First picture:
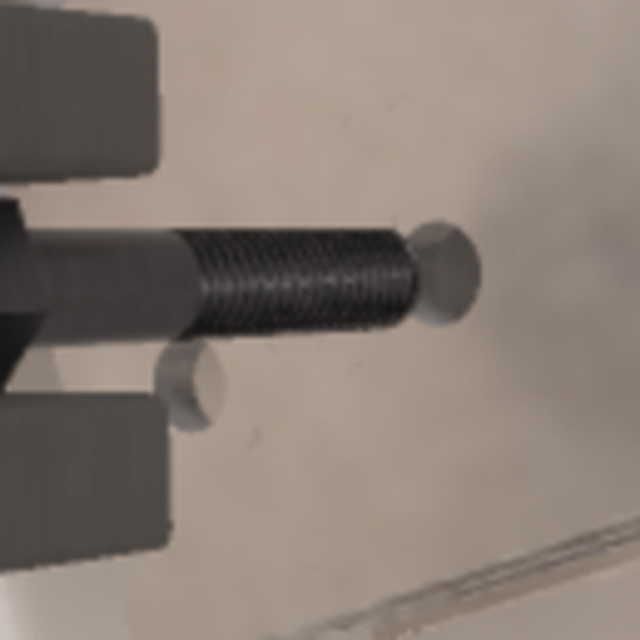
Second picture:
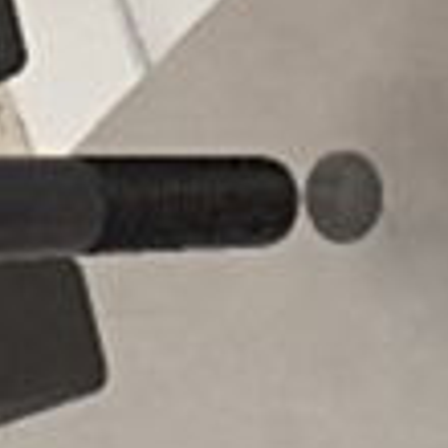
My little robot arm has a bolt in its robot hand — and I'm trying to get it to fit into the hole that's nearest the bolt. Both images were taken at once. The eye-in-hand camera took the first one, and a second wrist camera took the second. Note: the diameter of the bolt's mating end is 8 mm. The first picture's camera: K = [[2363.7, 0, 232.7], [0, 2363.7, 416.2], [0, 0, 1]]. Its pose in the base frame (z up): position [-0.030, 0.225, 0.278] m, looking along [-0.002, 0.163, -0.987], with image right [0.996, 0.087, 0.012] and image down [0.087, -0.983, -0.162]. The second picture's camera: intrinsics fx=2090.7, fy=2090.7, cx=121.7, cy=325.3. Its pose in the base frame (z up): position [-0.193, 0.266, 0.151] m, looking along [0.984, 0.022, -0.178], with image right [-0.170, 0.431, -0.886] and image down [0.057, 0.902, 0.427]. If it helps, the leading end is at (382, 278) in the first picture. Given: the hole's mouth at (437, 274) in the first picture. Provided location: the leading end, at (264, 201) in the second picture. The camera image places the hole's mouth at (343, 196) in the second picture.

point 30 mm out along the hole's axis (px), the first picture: (186, 280)
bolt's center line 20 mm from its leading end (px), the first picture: (210, 283)
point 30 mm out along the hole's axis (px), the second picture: (123, 202)
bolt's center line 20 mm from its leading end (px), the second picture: (112, 205)
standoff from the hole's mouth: 9.4 mm
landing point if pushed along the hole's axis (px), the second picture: (327, 199)
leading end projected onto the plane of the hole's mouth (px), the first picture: (454, 276)

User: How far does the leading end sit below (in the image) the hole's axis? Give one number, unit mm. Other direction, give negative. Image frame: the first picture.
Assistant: 0.3

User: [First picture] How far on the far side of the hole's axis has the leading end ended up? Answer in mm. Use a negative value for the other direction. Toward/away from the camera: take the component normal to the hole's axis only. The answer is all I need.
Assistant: -1.6

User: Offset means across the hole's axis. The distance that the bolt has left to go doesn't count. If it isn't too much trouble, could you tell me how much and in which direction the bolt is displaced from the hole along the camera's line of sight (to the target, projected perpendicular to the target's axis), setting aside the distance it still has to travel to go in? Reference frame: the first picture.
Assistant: 1.6 mm toward the camera

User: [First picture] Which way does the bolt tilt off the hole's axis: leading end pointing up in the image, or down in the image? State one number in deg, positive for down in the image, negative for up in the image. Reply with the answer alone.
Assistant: 0

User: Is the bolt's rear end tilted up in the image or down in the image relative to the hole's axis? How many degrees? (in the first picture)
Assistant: 0 deg

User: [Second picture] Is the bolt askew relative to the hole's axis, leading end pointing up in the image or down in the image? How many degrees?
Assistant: 0 deg

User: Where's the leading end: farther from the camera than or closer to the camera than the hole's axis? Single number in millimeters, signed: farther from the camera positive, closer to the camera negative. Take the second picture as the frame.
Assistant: 1.6

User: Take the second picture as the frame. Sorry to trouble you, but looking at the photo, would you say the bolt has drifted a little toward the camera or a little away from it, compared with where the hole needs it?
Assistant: away
